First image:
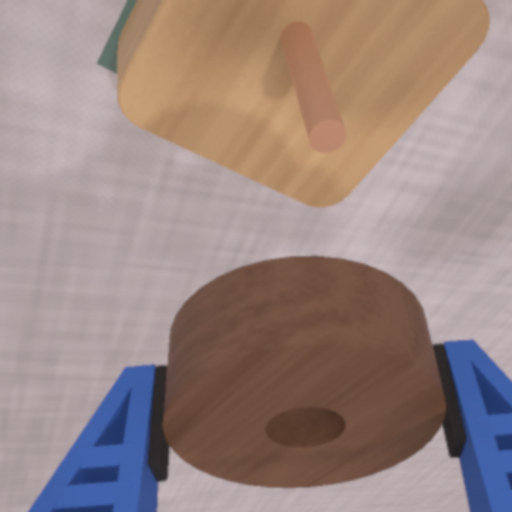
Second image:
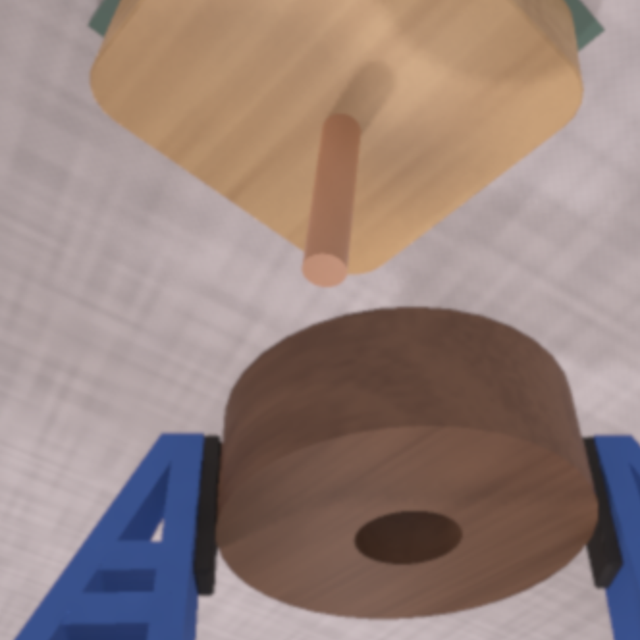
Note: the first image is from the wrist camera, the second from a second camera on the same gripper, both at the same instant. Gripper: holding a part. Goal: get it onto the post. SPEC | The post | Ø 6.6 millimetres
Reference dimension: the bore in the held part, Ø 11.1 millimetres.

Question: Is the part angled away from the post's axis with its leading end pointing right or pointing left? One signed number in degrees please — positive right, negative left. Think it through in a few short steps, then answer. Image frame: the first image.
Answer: Leading end at (299, 344)
10 mm back along its center line: (303, 400)
If it were straight, that would be at (310, 399)
The difference has a component of 6.8 px left
At about 7.04 px/mm, that's 6.8 / 7.04 = 1.0 mm
Its tail end leans asin(1.0 / 10) = 6° that way, so its leading end points right
Answer: 6
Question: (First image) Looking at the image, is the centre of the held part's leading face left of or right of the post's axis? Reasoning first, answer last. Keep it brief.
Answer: Leading end at (299, 344), post at (327, 136)
Gap along the axis ≈ 34.8 mm
Pushed straight on, it lands at (269, 195)
Its miss has a component of 71.2 px left
Scale that way ≈ 5.66 px/mm
Offset = 71.2 / 5.66 = 12.6 mm
Answer: left
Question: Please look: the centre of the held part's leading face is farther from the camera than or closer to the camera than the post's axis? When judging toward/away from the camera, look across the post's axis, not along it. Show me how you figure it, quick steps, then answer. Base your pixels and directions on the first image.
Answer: The first image: leading end at (299, 344), post at (327, 136)
The second image: leading end at (399, 425), post at (324, 270)
Let g be the gap along the axis, d the offset away from the first image's camera, and s the offset to the right in the first image
s ≈ -12.6 mm
In the first image it looks 27.1 mm out along the axis: 0.6 g + 0.8 d + 0.07 s = 27.1
In the second image it looks 15.8 mm out along the axis: 0.69 g - 0.7 d + 0.15 s = 15.8
Solving: g = 34.7 mm, d = 8.9 mm
Answer: farther
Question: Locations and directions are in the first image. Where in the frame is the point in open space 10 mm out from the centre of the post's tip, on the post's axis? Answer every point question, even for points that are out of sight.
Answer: (339, 173)
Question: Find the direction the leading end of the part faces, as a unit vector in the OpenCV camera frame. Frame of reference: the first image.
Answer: [-0.07, -0.79, 0.60]
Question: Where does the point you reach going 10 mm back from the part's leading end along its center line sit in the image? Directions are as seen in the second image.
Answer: (405, 501)
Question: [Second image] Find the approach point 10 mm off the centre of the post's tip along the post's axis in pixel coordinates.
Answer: (318, 321)
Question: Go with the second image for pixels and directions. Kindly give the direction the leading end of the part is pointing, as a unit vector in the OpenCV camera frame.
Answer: [-0.07, -0.79, 0.60]
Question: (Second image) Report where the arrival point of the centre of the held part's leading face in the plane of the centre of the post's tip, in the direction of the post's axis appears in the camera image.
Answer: (408, 219)
